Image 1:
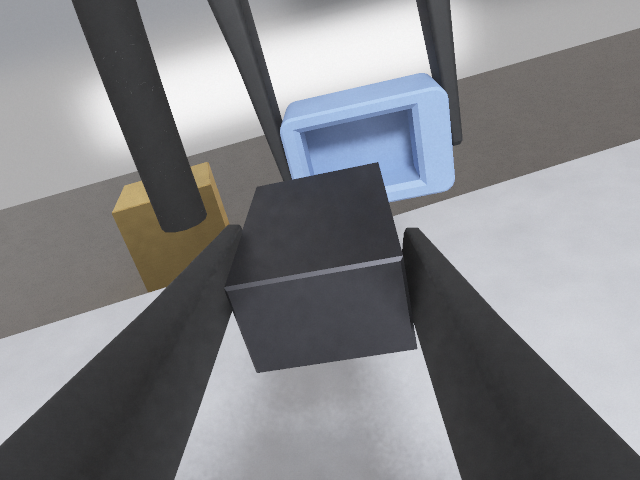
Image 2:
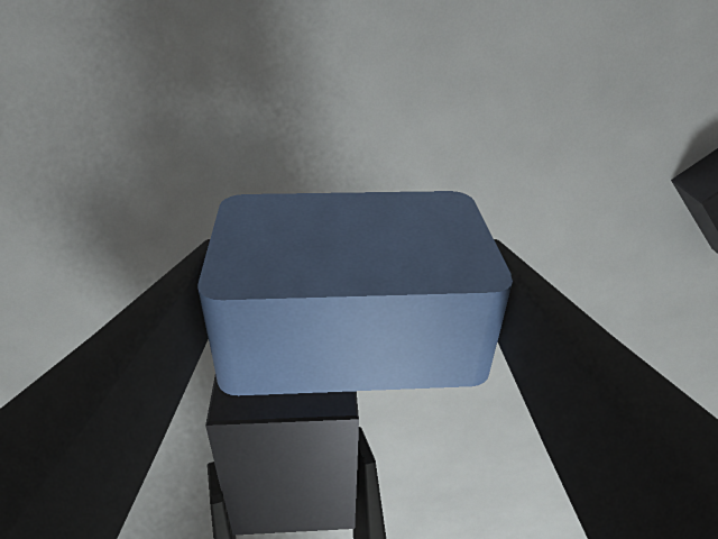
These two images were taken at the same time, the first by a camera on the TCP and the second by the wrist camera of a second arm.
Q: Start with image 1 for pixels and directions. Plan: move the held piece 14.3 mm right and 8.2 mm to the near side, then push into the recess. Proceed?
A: Yes. It's already straight, so go ahead.
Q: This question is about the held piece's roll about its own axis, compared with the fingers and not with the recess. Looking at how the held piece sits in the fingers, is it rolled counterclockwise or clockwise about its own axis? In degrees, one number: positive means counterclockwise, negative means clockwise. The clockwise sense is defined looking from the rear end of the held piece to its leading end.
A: 13.1
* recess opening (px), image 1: (361, 158)
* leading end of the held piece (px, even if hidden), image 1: (325, 210)
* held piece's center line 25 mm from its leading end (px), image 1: (324, 247)
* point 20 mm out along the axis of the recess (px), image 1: (365, 178)
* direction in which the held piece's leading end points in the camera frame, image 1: [0.03, -0.50, 0.86]
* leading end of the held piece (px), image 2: (284, 381)
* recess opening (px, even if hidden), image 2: (339, 331)
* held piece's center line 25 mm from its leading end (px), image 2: (289, 436)
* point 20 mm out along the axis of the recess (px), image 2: (339, 386)
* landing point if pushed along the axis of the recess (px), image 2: (278, 316)
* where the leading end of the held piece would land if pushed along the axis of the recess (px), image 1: (325, 182)
